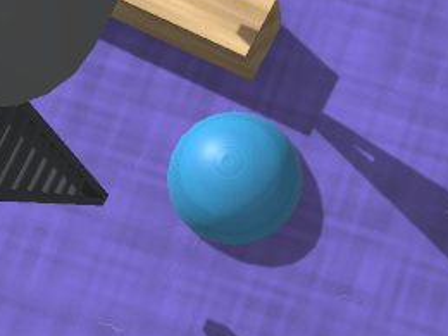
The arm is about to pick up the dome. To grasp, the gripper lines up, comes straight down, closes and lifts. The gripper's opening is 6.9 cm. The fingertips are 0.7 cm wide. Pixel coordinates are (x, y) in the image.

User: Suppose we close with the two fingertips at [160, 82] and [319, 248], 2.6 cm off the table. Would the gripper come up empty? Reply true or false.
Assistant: true
